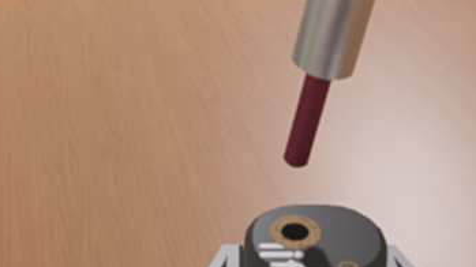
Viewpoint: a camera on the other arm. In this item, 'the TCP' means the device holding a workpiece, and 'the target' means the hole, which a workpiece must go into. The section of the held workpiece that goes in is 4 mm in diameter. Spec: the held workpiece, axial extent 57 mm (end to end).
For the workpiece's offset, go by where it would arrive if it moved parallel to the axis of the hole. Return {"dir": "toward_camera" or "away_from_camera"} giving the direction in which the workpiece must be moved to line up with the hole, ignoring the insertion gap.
{"dir": "toward_camera"}

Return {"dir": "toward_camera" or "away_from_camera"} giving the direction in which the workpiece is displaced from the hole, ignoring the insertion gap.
{"dir": "away_from_camera"}

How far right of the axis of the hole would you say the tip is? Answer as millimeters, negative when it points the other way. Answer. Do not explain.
-0.4

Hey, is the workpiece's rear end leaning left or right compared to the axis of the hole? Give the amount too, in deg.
11.4° right

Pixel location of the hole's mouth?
[295, 232]

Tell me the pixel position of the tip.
[294, 162]

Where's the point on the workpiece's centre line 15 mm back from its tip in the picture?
[317, 80]

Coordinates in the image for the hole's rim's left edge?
[280, 231]

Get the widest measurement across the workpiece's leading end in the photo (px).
18

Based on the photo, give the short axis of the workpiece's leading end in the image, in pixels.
10

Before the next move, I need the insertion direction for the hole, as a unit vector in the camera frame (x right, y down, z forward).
[0.00, 0.91, 0.42]

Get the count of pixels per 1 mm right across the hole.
6.7

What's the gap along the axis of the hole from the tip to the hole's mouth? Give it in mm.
7.4 mm

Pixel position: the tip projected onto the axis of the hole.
[296, 191]

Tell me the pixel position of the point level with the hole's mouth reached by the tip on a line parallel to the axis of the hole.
[293, 201]

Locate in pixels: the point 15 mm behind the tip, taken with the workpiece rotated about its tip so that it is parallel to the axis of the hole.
[297, 77]
